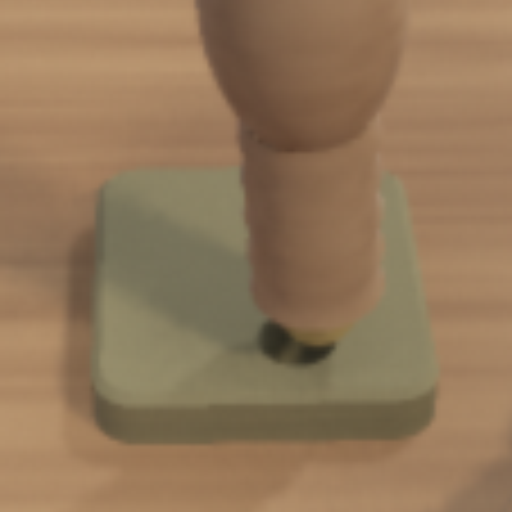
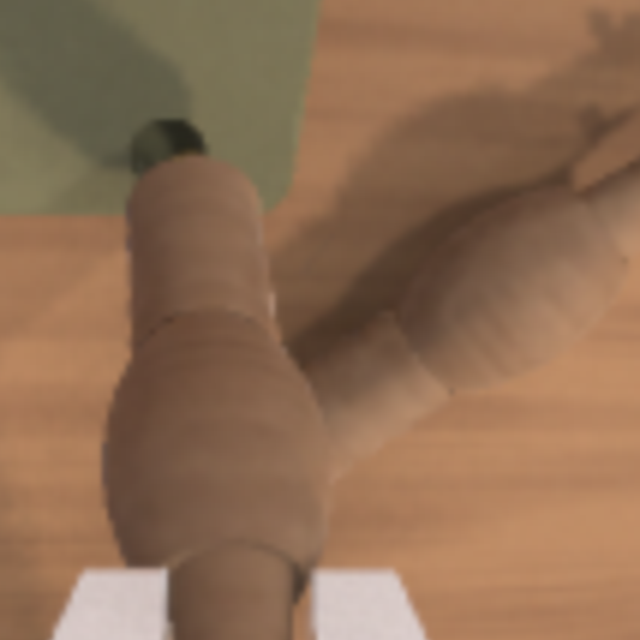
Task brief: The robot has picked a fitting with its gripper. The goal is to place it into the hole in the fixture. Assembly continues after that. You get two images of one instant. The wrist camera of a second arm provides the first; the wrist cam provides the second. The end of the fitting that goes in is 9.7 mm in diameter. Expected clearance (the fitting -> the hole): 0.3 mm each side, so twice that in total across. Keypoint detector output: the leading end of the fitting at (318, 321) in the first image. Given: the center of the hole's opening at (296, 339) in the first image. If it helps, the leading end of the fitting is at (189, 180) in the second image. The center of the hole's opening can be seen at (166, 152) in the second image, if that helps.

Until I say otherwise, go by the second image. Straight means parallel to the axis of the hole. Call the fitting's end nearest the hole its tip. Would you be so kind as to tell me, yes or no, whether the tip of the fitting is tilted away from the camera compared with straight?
No
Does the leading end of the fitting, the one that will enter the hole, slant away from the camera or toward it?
toward
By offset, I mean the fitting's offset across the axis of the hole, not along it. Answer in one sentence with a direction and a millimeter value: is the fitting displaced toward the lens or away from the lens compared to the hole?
It is displaced 2.2 mm away from the lens.
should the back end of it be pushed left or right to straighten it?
right
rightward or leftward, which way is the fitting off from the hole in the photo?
rightward
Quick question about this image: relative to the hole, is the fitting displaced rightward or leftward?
It's displaced rightward.
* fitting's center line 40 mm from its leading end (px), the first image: (306, 71)
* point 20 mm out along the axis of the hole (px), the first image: (300, 216)
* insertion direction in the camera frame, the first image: [0.02, 0.79, 0.62]
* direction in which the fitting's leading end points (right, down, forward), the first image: [0.09, 0.73, 0.67]
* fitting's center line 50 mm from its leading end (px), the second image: (216, 466)
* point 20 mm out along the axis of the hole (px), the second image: (186, 237)
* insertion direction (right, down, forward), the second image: [-0.16, -0.64, 0.75]
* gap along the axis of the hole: 4.4 mm
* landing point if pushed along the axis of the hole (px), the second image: (185, 163)
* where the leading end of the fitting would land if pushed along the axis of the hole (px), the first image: (317, 346)
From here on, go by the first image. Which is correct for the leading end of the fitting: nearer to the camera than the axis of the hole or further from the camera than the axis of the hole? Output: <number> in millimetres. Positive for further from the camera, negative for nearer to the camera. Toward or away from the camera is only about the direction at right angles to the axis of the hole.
-1.2
